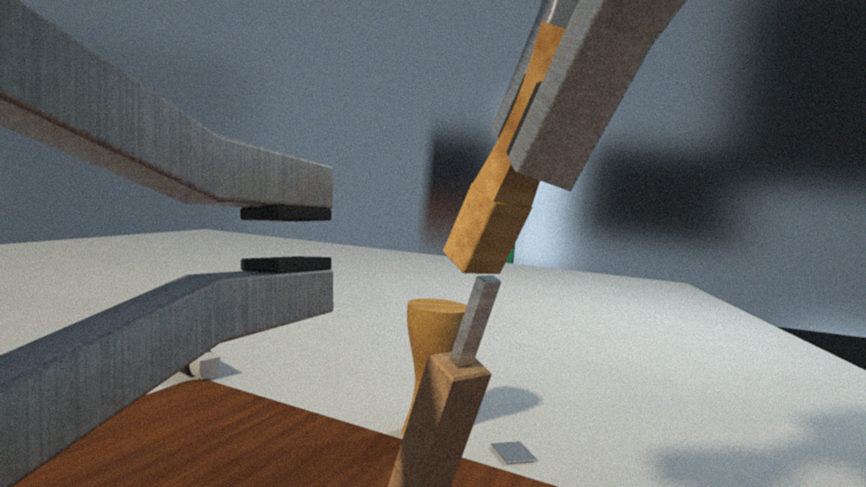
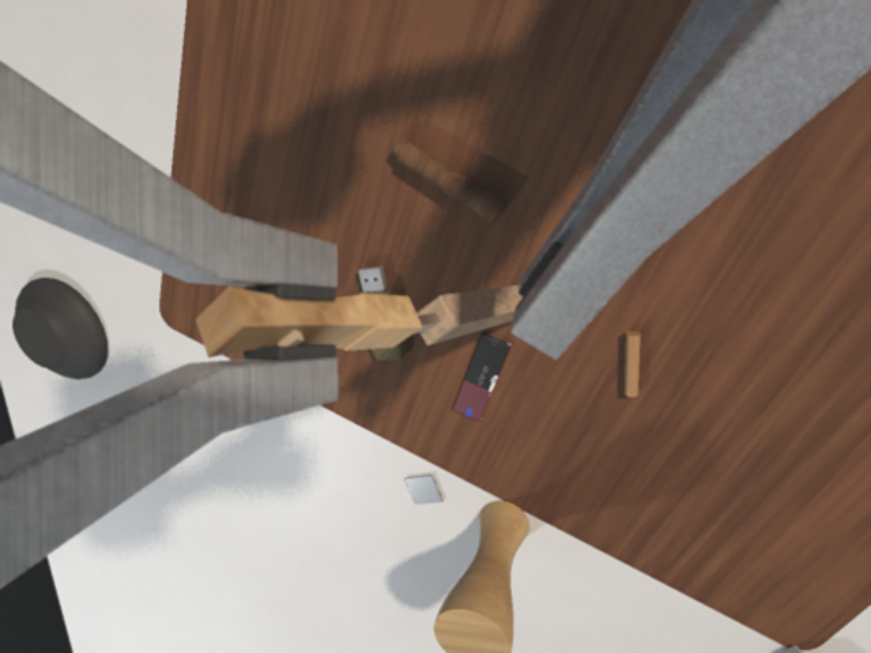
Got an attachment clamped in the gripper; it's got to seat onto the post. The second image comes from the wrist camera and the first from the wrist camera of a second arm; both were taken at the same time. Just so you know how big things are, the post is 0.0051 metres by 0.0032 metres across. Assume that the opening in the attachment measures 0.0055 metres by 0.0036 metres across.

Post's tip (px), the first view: [489, 277]
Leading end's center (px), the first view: [471, 262]
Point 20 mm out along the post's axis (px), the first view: [517, 195]
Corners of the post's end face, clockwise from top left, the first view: [479, 275], [493, 275], [499, 279], [485, 280]
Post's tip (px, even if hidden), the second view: [389, 330]
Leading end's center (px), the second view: [400, 322]
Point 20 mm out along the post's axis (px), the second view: [339, 341]
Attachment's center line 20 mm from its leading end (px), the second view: [343, 322]
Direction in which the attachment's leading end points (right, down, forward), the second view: [0.55, -0.01, 0.83]
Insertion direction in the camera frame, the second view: [0.48, -0.11, 0.87]
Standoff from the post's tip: 3.5 mm
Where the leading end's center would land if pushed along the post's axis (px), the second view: [407, 320]
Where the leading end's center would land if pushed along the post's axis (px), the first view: [466, 276]
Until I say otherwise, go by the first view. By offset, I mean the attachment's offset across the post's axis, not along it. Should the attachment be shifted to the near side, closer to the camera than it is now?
No
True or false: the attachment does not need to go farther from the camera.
False
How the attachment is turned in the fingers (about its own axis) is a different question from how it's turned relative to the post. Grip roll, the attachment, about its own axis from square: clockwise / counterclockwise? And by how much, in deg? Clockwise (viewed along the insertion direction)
29 degrees counterclockwise
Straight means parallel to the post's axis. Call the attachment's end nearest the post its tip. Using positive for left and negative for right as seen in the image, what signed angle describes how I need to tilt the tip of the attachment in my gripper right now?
-6°
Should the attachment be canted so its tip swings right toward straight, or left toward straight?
Right
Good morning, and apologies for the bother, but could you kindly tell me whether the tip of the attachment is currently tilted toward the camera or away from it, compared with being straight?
Away
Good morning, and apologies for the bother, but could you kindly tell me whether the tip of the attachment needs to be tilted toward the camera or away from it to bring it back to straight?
Toward
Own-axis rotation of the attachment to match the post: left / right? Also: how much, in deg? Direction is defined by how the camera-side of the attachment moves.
1 degree right
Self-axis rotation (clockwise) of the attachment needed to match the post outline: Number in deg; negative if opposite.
-1
